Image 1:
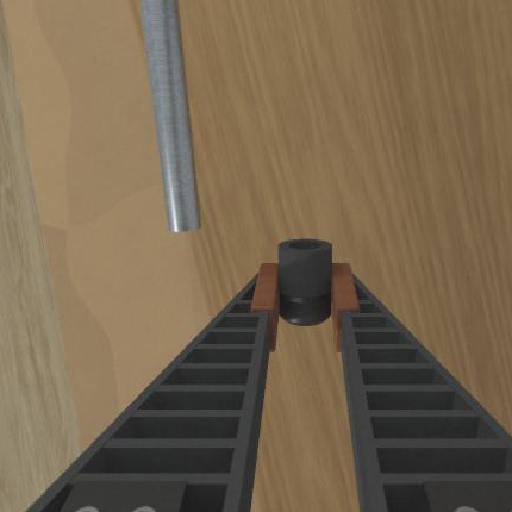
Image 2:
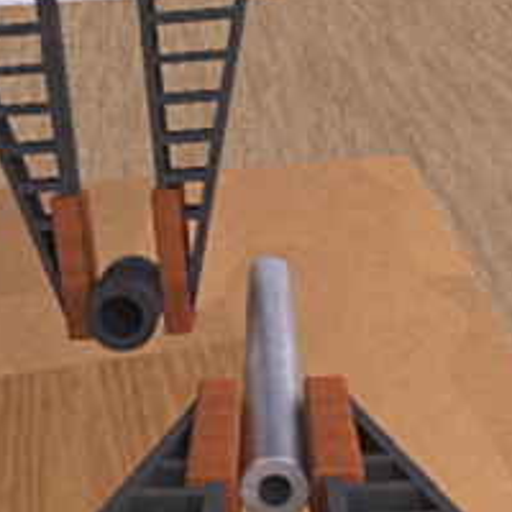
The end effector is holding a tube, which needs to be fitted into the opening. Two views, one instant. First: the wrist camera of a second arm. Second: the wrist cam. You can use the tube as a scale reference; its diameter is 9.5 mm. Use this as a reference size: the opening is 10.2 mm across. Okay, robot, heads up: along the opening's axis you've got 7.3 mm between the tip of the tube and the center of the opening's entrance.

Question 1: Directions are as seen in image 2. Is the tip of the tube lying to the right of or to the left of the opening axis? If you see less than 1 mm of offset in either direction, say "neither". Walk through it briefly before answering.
Leading end at [269, 278], opening at [120, 316]
Gap along the axis ≈ 7.3 mm
Pushed straight in, it lands at [270, 269]
Its miss has a component of 128.3 px right
Scale that way ≈ 4.53 px/mm
Offset = 128.3 / 4.53 = 28.3 mm
Answer: right
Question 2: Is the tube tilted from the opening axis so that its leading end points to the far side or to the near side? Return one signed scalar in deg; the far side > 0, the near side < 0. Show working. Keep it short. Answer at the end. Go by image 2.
Leading end at [269, 278]
50 mm back along its center line: [271, 358]
If it were straight, that would be at [260, 359]
The difference has a component of 4.3 px to the near side
At about 5.47 px/mm, that's 4.3 / 5.47 = 0.8 mm
Its back end leans asin(0.8 / 50) = 1° that way, so its leading end points to the far side
Answer: 1
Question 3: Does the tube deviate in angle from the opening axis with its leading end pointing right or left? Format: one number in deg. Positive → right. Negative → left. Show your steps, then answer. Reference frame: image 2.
Leading end at [269, 278]
50 mm back along its center line: [271, 358]
If it were straight, that would be at [260, 359]
The difference has a component of 10.1 px right
At about 5.78 px/mm, that's 10.1 / 5.78 = 1.7 mm
Its back end leans asin(1.7 / 50) = 2° that way, so its leading end points left
Answer: -2
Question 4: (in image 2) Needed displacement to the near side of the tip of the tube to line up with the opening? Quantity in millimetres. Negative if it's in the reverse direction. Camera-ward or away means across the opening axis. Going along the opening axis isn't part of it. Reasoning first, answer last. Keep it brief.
Image 2: leading end at [269, 278], opening at [120, 316]
Image 1: leading end at [184, 228], opening at [305, 245]
Let g be the gap along the axis, d the offset away from image 2's camera, and s the offset to the right in image 2
s ≈ 28.3 mm
In image 2 it looks -21.5 mm out along the axis: 0.35 g + 0.93 d - 0.15 s = -21.5
In image 1 it looks 4.9 mm out along the axis: 0.97 g + 0.23 d + 0.1 s = 4.9
Solving: g = 7.2 mm, d = -21.3 mm
Answer: -21.3
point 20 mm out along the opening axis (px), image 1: [305, 178]
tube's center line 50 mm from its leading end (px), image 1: [162, 35]
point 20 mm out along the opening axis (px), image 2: [105, 346]
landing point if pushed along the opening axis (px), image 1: [186, 252]
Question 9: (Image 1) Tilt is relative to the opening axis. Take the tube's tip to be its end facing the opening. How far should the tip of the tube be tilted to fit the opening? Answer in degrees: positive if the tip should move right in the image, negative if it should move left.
-2°
